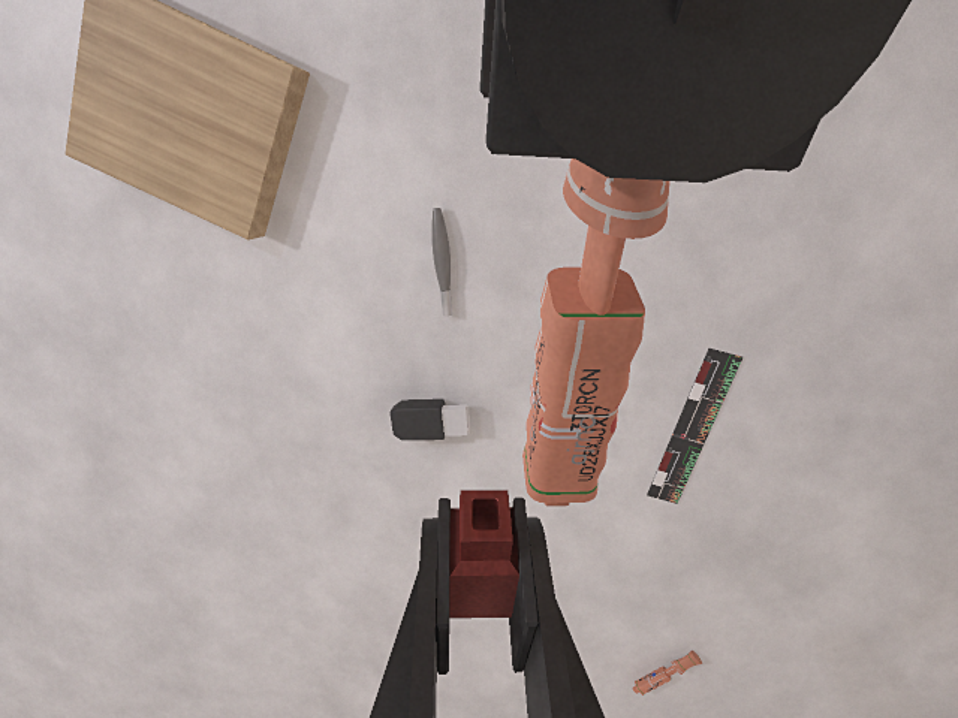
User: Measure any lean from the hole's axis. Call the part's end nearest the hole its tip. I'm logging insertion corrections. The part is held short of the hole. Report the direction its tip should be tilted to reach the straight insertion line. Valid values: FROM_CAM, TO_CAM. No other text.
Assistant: TO_CAM

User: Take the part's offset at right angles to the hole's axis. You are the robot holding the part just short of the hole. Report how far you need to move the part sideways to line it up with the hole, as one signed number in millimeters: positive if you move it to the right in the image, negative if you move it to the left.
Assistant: -9.3 mm

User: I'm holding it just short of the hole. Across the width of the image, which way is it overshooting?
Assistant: To the right.

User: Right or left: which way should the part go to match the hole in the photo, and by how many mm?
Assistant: Left, 9.3 mm
